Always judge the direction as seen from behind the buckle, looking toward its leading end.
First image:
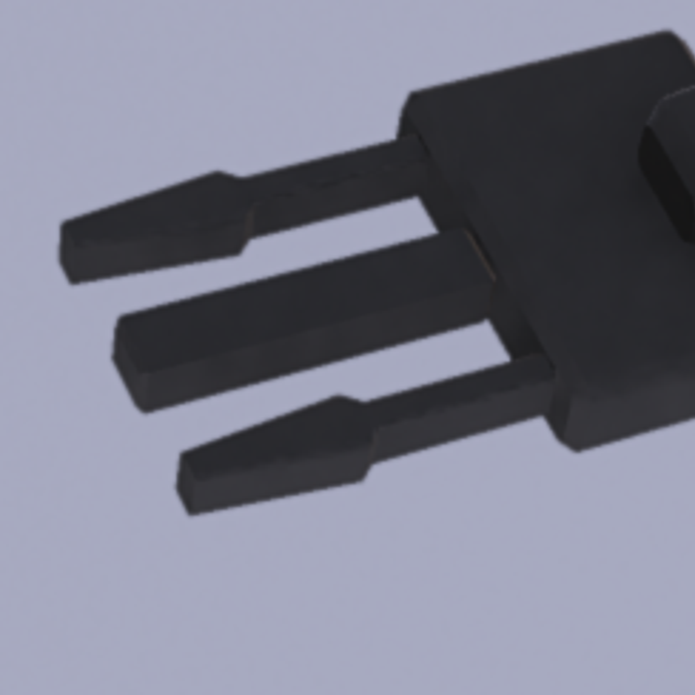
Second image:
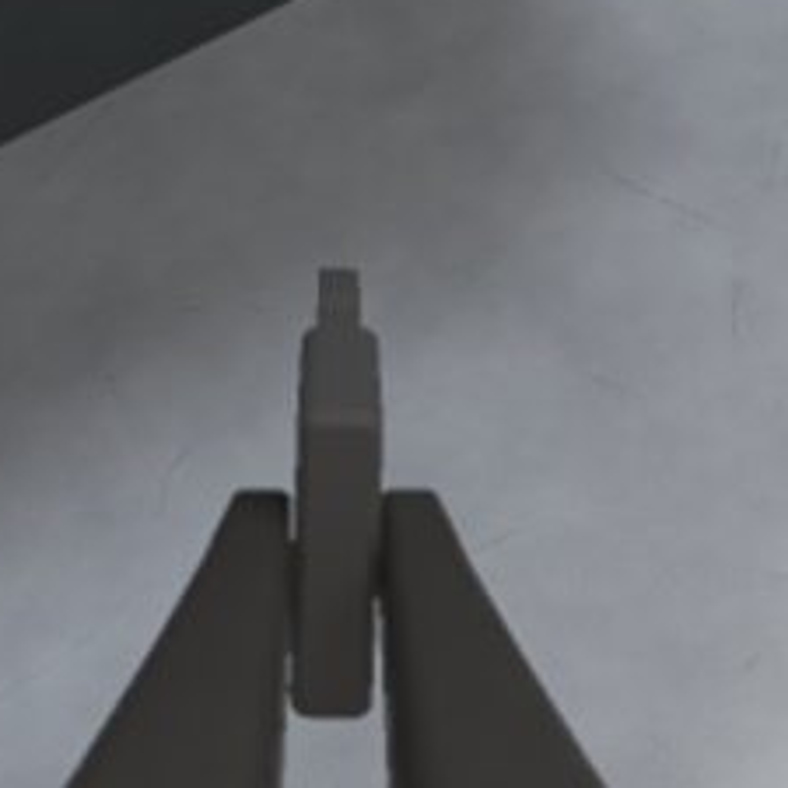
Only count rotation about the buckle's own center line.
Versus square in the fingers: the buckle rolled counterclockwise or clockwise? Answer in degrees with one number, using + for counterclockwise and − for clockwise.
-2
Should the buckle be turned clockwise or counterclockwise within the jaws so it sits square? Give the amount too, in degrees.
2° counterclockwise
